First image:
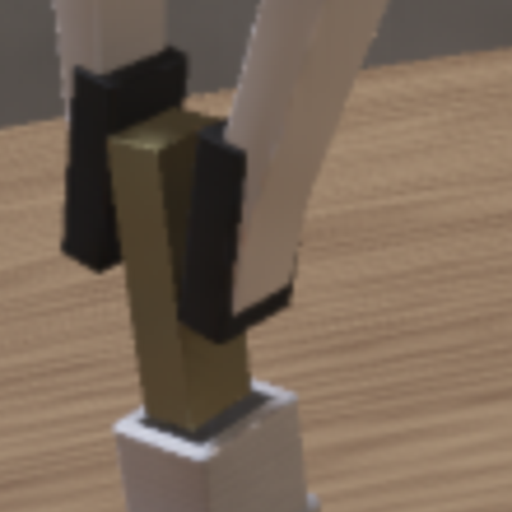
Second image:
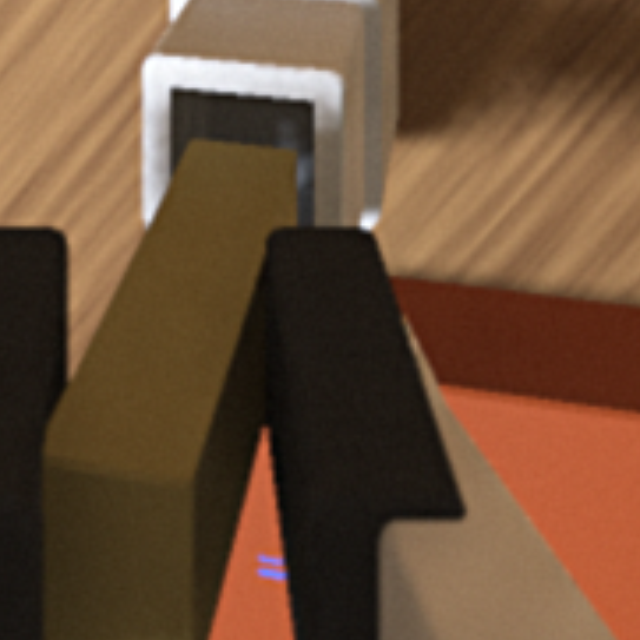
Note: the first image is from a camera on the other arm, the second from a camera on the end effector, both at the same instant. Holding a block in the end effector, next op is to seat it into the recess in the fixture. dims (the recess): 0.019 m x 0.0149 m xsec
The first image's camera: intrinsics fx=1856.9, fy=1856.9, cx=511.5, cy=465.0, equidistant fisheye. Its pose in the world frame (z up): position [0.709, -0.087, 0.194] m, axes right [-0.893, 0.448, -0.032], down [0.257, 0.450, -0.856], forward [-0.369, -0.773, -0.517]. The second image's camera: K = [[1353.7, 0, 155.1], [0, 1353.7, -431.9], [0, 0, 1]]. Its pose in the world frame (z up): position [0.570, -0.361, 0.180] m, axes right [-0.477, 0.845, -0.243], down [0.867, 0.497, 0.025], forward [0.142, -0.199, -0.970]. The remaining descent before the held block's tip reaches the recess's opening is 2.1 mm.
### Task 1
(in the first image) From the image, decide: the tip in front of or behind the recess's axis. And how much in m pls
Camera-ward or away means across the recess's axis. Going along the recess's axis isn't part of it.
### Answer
In front, 0.0018 m

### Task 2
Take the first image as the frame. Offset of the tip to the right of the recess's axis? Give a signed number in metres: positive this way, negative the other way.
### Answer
-0.0009

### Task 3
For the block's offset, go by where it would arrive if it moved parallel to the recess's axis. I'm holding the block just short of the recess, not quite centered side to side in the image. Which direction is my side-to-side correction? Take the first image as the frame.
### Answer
Rightward.

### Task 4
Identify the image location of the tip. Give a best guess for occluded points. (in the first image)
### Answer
(198, 404)

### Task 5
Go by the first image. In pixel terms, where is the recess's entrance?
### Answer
(205, 409)

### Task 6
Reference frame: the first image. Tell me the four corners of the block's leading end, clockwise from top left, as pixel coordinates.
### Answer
(145, 415), (204, 378), (252, 393), (192, 432)

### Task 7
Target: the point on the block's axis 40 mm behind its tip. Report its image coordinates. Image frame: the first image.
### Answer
(170, 179)

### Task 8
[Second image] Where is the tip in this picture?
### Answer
(244, 216)

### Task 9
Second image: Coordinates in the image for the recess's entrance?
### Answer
(242, 186)

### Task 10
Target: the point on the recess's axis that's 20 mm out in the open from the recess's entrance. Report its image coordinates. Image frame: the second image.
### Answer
(200, 293)

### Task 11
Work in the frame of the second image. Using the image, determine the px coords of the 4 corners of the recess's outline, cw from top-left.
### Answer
(170, 86), (315, 100), (315, 288), (170, 268)

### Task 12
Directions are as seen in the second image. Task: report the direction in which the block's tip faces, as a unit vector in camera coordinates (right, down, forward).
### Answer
[0.24, -0.02, 0.97]

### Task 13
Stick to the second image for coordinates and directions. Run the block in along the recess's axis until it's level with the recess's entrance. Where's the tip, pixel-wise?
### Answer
(248, 205)

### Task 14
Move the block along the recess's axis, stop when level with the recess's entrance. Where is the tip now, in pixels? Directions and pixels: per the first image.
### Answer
(200, 415)

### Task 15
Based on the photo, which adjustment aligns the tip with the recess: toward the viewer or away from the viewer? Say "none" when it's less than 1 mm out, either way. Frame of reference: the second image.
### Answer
Toward

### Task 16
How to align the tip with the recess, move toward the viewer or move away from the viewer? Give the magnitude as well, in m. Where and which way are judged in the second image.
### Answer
Toward, 0.0016 m
